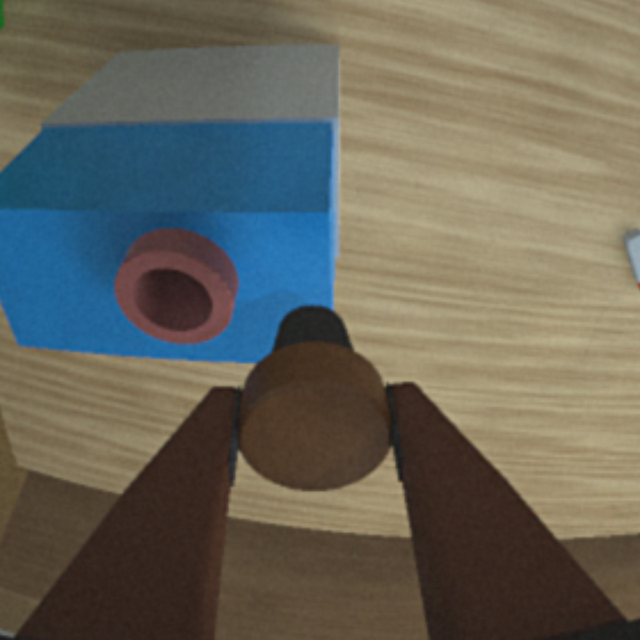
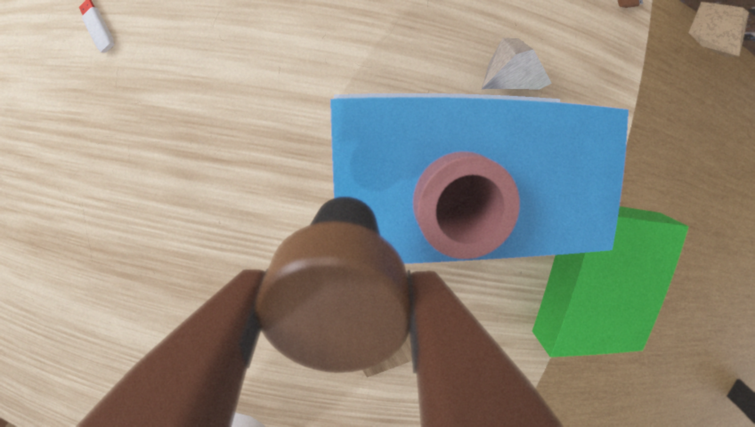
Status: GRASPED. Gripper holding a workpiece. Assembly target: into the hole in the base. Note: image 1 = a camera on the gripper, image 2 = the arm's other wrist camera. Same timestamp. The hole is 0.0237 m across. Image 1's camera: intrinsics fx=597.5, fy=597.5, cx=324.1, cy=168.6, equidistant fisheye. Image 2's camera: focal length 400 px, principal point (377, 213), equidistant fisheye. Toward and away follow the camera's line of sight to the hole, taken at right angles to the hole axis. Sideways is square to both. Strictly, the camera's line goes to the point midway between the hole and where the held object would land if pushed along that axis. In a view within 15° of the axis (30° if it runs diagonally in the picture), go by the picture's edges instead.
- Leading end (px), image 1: (312, 333)
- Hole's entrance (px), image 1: (172, 301)
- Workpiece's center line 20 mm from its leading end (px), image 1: (313, 379)
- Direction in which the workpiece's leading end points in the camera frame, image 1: [-0.03, -0.29, 0.96]
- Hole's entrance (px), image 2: (470, 209)
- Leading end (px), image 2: (345, 224)
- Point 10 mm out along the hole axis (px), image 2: (480, 219)
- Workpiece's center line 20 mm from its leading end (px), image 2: (340, 264)
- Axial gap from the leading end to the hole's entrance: 11.7 mm
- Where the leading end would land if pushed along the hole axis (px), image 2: (346, 212)
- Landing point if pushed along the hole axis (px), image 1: (314, 305)

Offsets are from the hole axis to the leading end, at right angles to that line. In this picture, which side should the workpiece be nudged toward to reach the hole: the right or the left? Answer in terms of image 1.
It should be nudged toward the left.

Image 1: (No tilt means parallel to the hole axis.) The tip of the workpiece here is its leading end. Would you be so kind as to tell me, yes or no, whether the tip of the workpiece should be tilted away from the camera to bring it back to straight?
No

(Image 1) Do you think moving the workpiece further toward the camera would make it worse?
Yes
